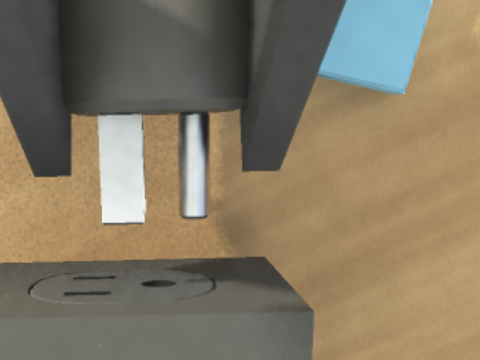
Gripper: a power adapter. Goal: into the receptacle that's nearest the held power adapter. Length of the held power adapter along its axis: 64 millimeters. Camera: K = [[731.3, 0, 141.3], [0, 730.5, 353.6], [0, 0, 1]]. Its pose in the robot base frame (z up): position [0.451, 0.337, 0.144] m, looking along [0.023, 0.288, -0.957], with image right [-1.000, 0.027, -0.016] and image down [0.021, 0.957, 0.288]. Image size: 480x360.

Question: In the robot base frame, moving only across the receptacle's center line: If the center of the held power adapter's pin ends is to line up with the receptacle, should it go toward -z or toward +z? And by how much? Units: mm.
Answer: +z, 0.1 mm
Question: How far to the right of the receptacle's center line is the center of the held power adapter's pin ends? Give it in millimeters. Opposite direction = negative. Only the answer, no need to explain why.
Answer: 5.9
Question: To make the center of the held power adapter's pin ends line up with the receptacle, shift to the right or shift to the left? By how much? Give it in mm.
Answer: Left, 5.9 mm
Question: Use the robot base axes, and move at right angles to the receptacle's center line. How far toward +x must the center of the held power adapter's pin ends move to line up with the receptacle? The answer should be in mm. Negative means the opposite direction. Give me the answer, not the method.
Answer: 5.9
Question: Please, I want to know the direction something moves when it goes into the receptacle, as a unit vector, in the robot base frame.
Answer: [0.00, 1.00, 0.00]
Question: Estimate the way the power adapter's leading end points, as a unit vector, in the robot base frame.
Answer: [0.00, 1.00, 0.00]
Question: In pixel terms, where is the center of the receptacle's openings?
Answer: (122, 284)
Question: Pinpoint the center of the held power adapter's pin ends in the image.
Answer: (157, 218)
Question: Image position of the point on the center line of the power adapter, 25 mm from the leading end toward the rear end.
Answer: (154, 48)
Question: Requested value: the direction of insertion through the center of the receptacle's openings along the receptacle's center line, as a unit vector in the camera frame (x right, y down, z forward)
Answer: [0.03, 0.96, 0.29]
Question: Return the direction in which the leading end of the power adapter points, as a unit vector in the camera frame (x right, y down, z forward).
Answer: [0.03, 0.96, 0.29]
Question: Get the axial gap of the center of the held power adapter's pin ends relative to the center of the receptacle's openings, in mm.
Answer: 10.4 mm
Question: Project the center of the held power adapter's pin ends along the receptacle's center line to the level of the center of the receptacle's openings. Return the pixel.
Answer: (158, 283)
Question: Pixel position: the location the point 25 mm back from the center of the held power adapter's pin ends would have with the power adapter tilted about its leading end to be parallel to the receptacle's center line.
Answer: (154, 48)
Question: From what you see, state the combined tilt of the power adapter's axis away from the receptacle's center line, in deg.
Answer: 0°
